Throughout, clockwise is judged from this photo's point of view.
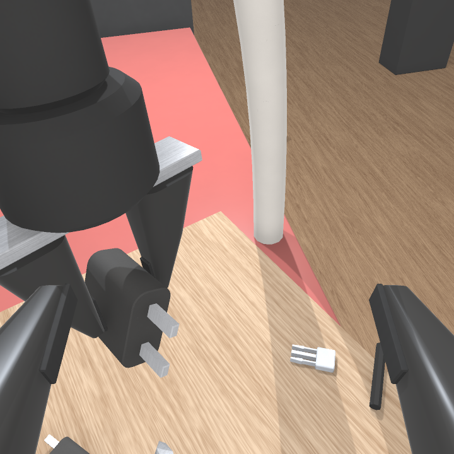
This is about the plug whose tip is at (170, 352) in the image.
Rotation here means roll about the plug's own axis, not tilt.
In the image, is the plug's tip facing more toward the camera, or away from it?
Toward
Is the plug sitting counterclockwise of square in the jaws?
No
